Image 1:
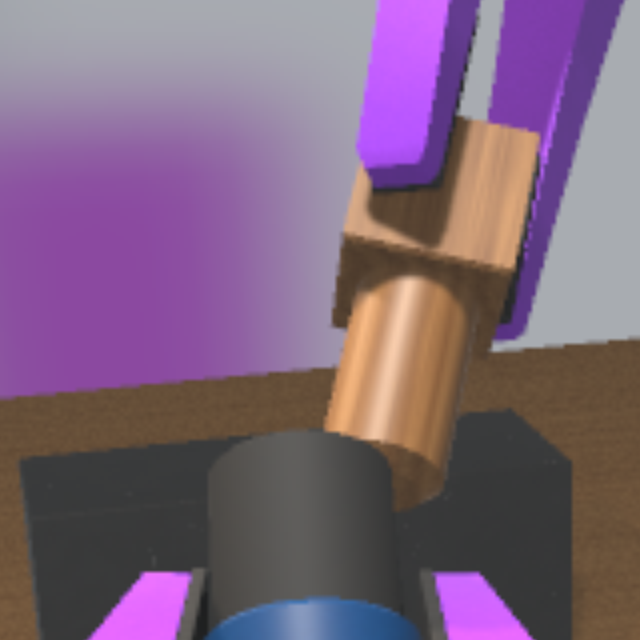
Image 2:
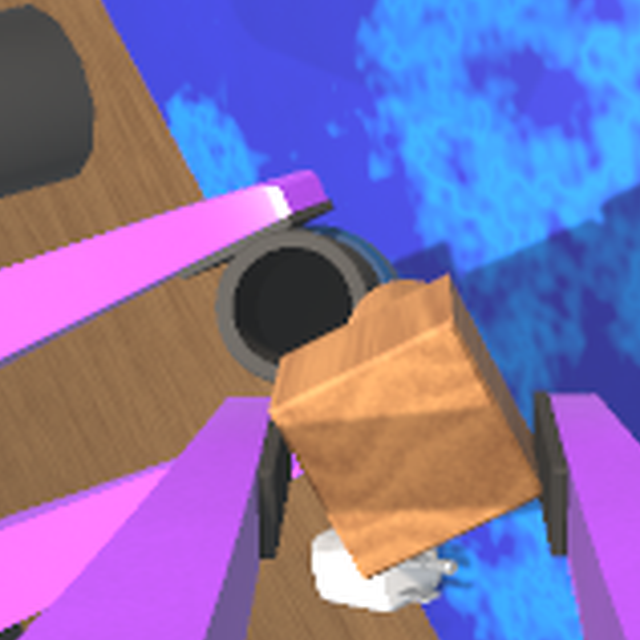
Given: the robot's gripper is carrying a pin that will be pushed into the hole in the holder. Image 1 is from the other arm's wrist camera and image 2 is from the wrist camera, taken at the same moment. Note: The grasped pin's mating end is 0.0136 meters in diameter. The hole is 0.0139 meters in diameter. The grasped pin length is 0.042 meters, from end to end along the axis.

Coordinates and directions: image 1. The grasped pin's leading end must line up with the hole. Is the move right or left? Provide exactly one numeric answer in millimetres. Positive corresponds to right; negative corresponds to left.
-8
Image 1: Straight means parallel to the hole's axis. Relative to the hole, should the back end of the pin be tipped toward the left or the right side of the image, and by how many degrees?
Toward the left side, 15 degrees
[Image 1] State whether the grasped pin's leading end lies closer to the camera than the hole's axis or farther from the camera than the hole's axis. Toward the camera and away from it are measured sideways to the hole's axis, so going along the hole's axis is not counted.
farther
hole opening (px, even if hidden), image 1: [299, 474]
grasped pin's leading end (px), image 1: [376, 489]
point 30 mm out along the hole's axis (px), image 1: [284, 224]
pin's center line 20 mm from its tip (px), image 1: [411, 329]
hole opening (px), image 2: [292, 307]
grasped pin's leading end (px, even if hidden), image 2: [407, 335]
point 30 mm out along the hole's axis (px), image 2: [247, 303]
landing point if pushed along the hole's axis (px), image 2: [410, 335]
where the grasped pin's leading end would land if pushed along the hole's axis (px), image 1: [379, 523]
